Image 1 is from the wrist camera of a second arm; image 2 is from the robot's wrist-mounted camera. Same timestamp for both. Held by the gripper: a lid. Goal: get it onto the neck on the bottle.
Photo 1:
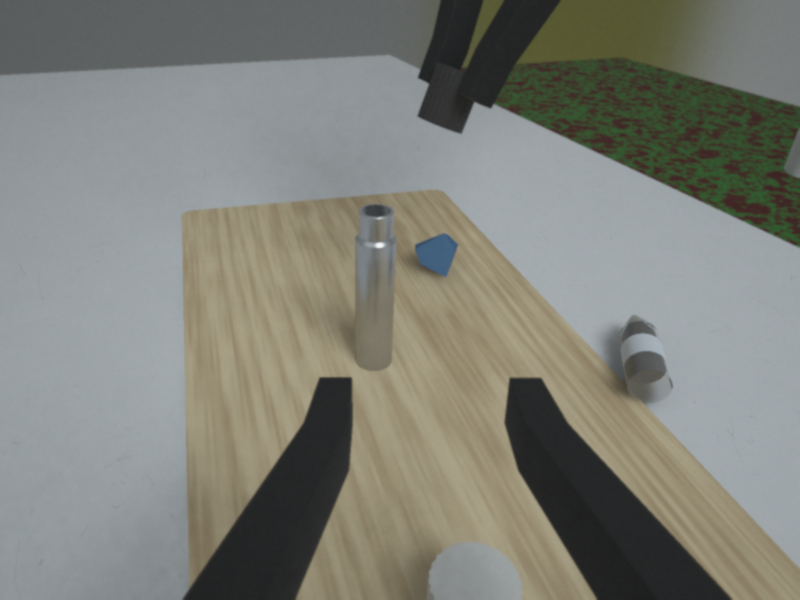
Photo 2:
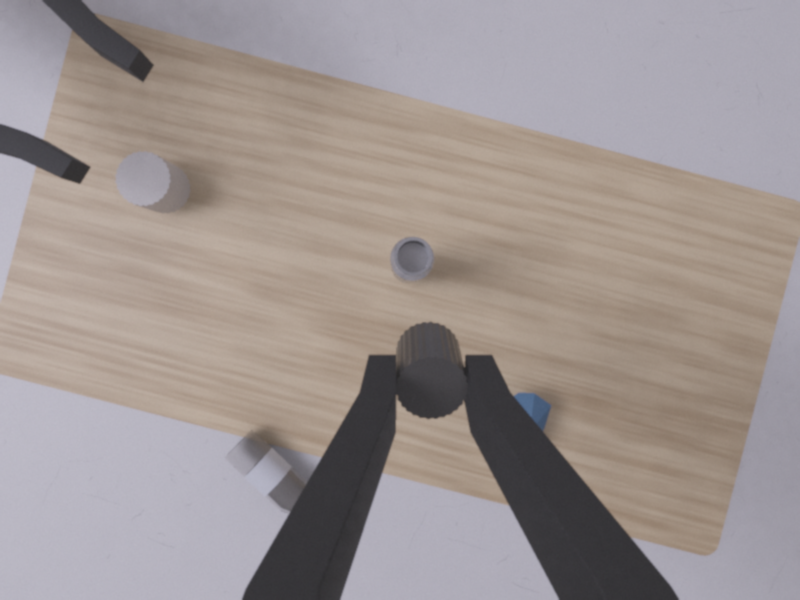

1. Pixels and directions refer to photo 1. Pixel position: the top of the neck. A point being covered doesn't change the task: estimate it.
(376, 210)
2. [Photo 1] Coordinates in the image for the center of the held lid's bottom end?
(439, 124)
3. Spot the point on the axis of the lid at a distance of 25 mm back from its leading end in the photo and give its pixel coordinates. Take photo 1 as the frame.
(458, 75)
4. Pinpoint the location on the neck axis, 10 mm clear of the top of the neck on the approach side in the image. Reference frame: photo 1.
(376, 192)
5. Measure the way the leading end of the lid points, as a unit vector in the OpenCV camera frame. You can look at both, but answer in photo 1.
[-0.35, 0.87, 0.34]
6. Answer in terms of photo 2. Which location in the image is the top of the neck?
(413, 256)
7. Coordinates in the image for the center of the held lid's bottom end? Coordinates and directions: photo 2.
(427, 350)
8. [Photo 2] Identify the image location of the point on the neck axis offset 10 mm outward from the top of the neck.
(414, 254)
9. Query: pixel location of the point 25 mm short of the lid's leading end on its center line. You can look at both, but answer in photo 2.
(431, 385)
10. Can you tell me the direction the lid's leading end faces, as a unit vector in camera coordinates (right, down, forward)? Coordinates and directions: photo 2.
[0.00, -0.37, 0.93]
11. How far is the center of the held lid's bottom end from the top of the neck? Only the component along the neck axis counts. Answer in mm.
38 mm
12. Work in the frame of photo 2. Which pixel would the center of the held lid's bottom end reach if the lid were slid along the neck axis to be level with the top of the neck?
(422, 340)
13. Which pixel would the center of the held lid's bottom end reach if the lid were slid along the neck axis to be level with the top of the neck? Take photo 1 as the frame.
(434, 194)
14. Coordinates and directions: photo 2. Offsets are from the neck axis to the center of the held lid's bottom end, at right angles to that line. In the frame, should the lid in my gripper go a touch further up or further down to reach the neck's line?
up
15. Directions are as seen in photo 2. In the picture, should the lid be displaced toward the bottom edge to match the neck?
No
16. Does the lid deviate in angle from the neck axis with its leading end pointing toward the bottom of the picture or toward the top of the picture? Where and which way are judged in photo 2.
up
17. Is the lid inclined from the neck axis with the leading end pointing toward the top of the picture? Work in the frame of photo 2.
yes
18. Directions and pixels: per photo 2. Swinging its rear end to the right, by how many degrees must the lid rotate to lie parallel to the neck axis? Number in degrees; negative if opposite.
+1
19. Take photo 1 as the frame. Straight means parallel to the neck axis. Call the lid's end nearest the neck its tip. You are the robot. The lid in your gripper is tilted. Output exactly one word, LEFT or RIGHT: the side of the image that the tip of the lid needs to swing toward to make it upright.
RIGHT
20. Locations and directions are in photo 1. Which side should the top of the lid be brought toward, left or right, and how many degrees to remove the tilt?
Left, 18°
